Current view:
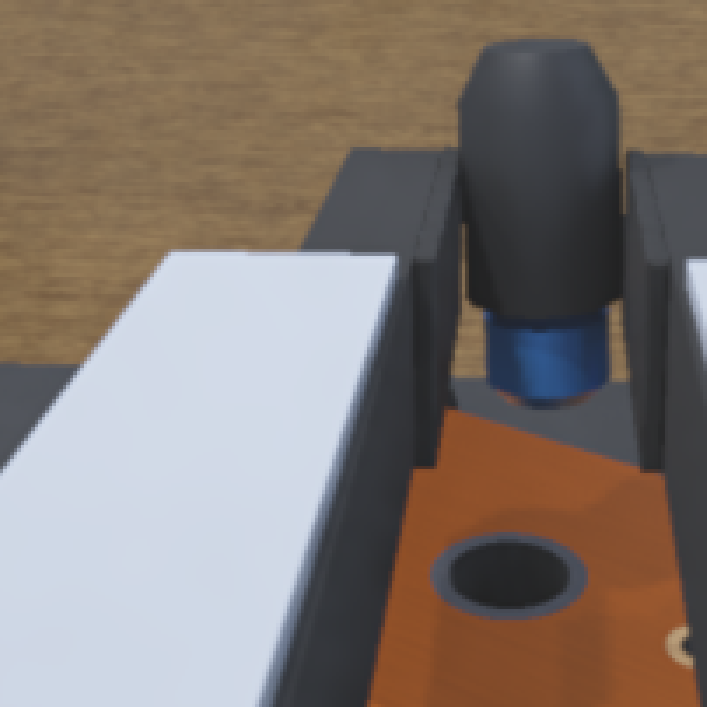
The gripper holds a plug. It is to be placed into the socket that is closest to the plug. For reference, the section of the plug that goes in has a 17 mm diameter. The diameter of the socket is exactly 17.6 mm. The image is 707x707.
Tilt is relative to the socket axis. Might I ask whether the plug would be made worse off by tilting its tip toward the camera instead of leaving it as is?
Yes

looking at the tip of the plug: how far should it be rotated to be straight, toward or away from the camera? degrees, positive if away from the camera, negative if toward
+4°

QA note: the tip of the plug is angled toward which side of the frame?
Right

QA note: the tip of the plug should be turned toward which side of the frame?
Left

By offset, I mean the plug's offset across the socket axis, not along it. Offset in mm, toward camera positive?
4.8 mm

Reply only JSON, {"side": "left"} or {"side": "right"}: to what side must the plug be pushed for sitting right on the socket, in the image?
{"side": "left"}
